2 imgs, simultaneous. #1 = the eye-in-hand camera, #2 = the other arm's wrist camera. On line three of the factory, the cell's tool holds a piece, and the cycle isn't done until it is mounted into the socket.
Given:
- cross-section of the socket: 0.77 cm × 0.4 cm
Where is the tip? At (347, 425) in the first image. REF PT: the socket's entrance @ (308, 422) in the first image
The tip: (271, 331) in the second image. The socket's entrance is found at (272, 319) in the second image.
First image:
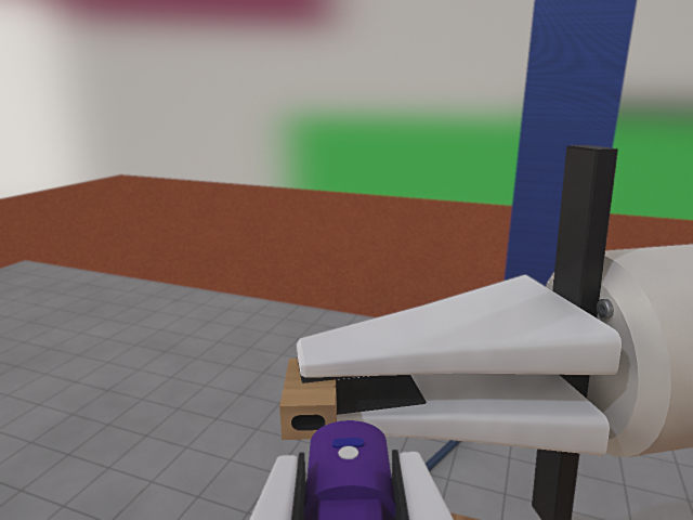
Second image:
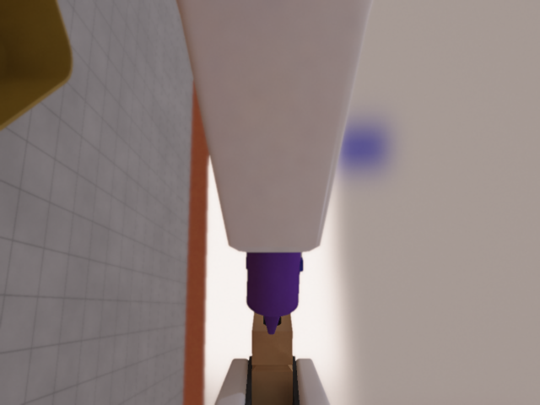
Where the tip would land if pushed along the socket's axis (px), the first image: (347, 422)

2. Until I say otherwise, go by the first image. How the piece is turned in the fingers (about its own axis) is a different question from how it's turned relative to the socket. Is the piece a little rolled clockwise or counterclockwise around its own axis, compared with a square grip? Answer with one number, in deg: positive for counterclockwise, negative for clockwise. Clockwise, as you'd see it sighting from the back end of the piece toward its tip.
0

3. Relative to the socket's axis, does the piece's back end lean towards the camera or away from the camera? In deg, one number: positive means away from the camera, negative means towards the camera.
-2

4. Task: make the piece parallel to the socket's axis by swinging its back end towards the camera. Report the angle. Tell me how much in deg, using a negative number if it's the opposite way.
-2
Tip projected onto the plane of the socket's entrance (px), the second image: (271, 337)
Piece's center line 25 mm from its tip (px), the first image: (349, 506)
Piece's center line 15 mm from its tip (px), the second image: (273, 258)
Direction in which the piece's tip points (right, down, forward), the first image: [-0.02, -0.25, 0.97]
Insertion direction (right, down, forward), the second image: [0.00, 0.99, 0.12]
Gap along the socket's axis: 1 mm
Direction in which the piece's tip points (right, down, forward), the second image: [-0.04, 0.99, 0.12]
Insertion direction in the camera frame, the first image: [-0.02, -0.29, 0.96]
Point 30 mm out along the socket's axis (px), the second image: (272, 185)

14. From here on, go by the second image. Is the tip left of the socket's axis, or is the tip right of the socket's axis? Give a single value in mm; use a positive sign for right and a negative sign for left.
0
